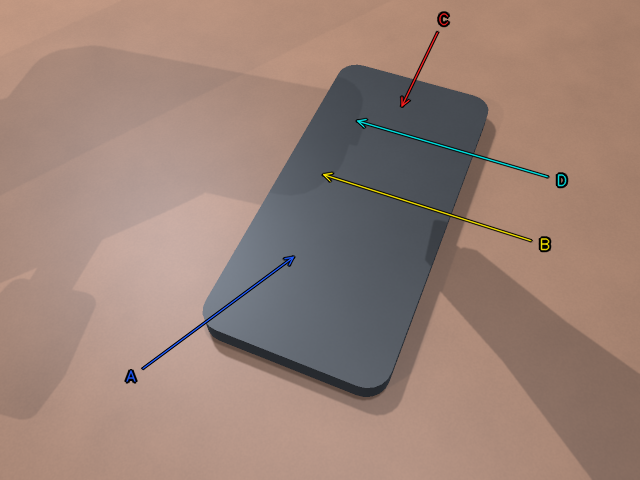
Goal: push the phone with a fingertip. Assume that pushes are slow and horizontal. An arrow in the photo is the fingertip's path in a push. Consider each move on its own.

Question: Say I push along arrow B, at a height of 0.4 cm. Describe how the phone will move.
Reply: It slides, and turns counterclockwise by about 20° (seen from above).

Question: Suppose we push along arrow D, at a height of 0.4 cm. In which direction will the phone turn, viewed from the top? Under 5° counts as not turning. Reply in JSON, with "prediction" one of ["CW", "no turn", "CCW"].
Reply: {"prediction": "CCW"}
